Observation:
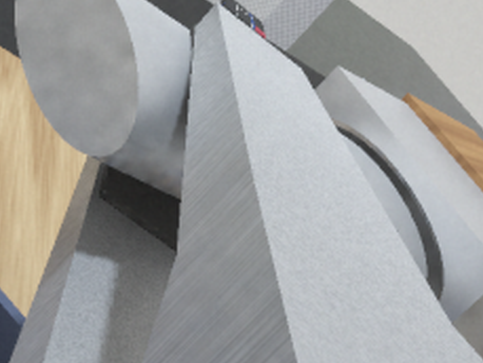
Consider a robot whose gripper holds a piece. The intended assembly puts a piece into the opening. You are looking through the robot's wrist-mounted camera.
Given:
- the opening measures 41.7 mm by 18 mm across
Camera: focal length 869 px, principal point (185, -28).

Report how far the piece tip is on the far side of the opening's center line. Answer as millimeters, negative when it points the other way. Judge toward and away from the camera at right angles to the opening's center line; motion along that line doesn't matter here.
0
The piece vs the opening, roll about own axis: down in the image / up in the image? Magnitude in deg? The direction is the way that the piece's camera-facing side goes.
up, 1 degree
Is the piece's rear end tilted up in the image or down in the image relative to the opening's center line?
up
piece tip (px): (354, 206)
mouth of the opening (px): (360, 208)
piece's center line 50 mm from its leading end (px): (185, 107)
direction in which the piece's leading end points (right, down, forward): [0.61, 0.46, 0.64]
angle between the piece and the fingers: 61 degrees
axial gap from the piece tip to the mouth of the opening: 3 mm
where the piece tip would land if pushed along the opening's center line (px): (362, 209)
